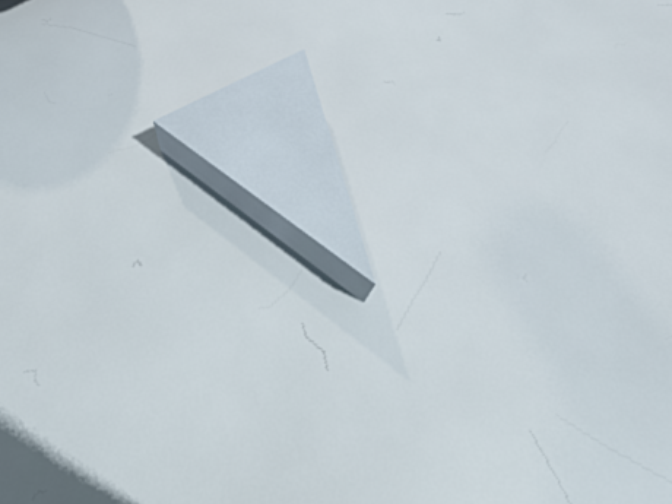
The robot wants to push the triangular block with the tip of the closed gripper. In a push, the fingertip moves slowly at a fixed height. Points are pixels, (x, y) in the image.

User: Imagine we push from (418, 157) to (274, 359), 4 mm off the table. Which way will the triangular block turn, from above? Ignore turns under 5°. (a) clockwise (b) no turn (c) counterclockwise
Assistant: a
